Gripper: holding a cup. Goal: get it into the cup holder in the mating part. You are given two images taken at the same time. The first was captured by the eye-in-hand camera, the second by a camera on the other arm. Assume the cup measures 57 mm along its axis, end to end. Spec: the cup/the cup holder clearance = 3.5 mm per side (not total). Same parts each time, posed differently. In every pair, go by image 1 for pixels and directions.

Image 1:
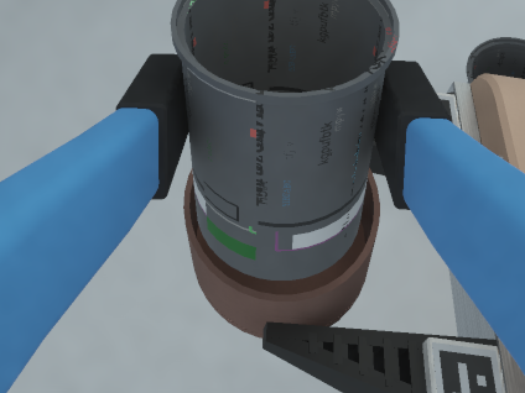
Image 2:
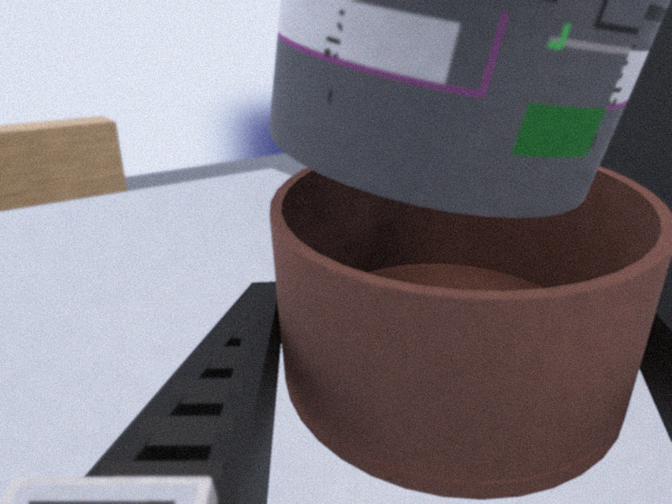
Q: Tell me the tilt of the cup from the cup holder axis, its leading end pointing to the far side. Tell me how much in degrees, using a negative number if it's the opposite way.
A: -11
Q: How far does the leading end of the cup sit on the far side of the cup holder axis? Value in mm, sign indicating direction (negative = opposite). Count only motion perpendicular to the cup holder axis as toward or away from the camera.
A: -4.6
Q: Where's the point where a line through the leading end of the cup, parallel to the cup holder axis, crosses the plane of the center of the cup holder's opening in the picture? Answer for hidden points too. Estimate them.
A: (278, 215)

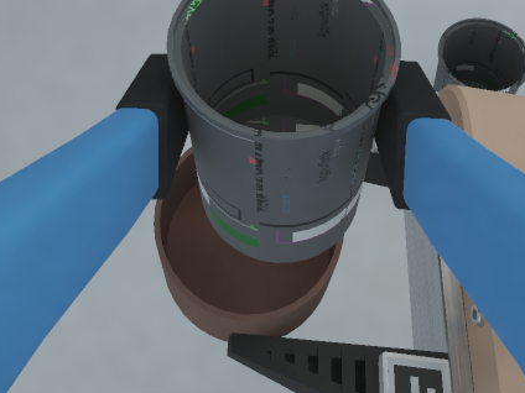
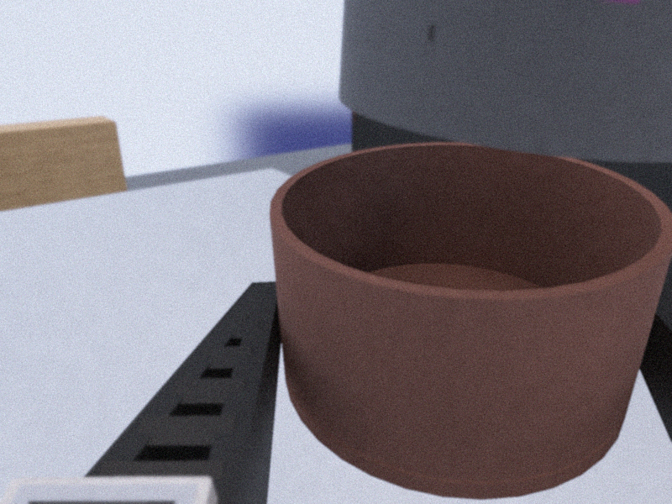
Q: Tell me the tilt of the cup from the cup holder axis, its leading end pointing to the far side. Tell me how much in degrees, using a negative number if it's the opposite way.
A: -6
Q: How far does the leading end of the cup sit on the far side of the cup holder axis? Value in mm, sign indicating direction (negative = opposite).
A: 4.6
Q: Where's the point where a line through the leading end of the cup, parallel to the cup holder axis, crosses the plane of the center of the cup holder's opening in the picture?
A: (277, 200)

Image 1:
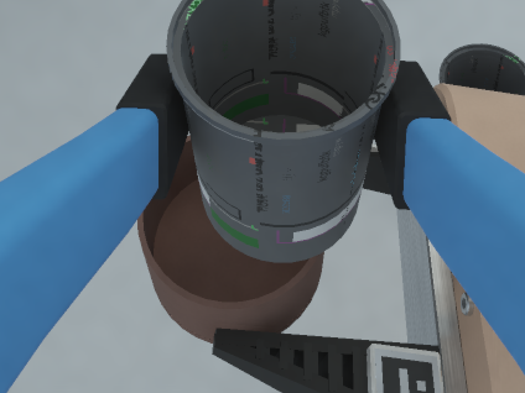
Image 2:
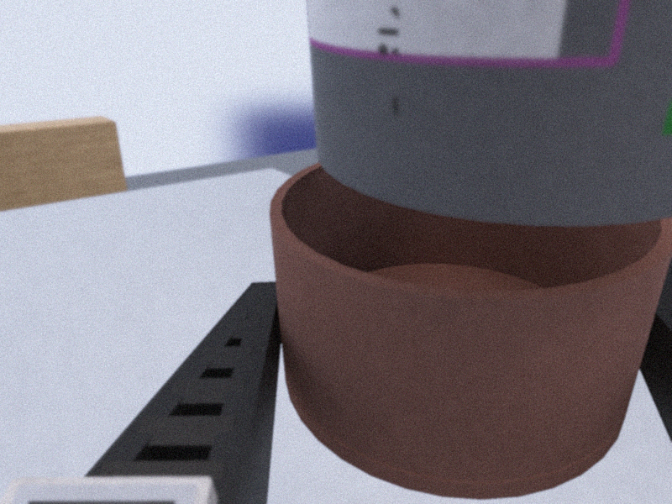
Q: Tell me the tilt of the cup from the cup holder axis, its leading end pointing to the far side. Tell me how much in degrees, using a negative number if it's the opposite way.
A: 0
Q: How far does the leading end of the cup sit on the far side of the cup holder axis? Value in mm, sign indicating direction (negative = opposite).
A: 0.9
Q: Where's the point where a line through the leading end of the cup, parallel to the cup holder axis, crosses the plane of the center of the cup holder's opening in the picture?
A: (279, 201)

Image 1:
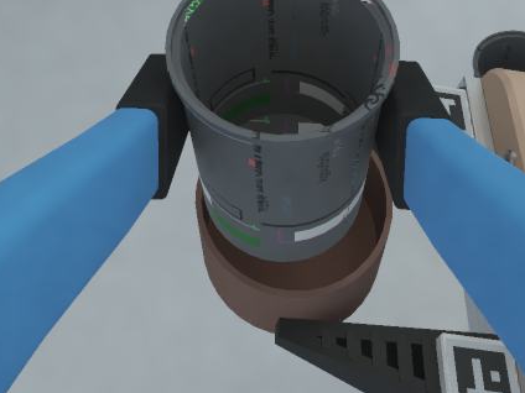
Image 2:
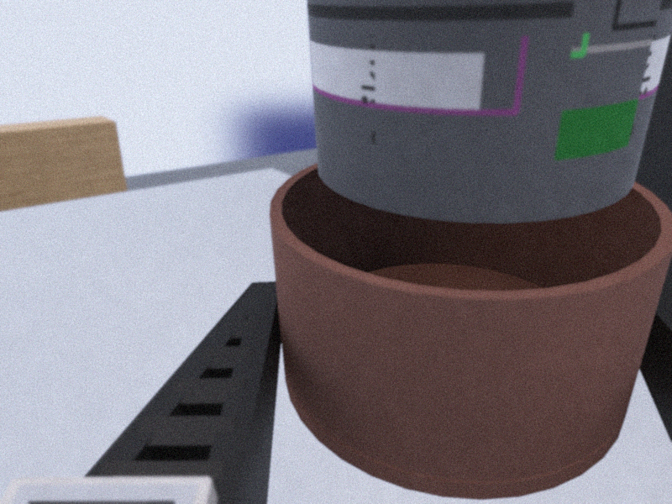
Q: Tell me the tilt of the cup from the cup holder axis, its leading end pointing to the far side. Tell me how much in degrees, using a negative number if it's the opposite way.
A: 0
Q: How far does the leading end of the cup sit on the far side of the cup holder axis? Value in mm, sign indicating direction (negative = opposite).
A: 1.3
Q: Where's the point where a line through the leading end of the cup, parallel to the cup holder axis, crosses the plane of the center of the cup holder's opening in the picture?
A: (282, 187)

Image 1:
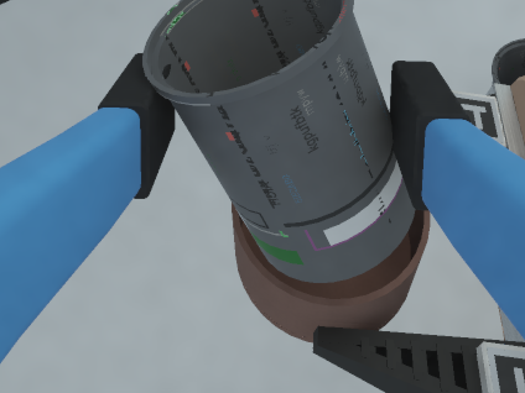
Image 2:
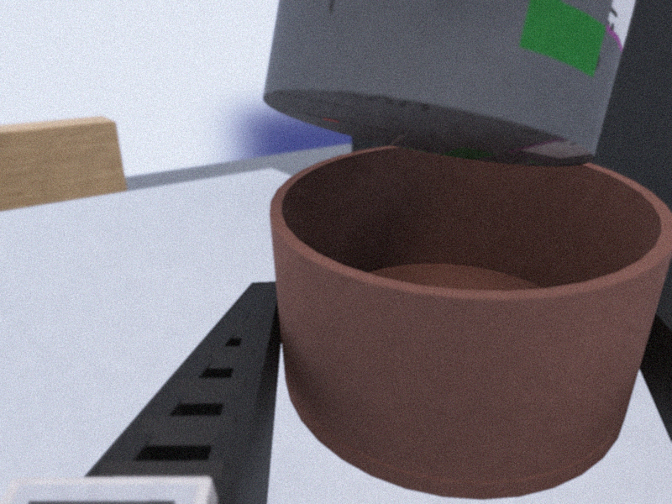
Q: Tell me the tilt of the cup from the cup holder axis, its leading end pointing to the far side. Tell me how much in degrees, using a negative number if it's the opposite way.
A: -11
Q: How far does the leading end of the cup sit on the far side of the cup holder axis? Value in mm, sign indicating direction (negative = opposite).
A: -5.2
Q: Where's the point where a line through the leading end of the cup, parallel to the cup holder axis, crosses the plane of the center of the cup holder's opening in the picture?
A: (331, 221)

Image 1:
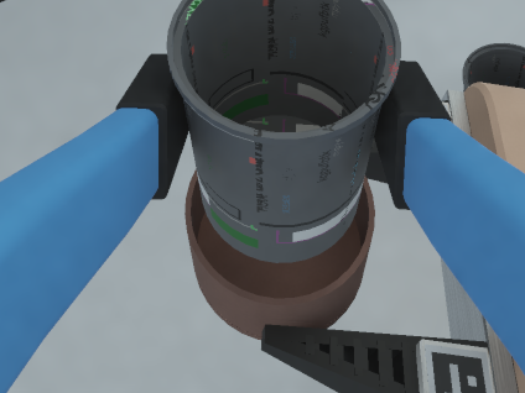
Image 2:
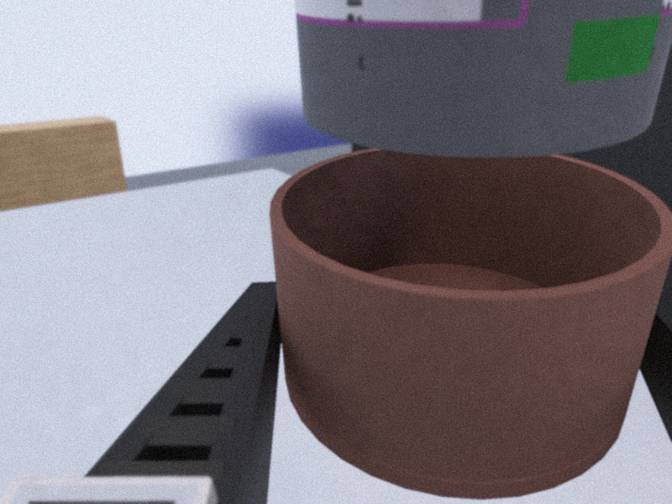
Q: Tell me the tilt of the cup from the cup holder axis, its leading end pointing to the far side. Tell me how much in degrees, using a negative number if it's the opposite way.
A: 0
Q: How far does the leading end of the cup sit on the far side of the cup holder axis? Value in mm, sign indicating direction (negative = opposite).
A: 0.0
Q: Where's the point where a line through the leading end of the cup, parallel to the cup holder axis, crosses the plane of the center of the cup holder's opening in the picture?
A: (279, 204)
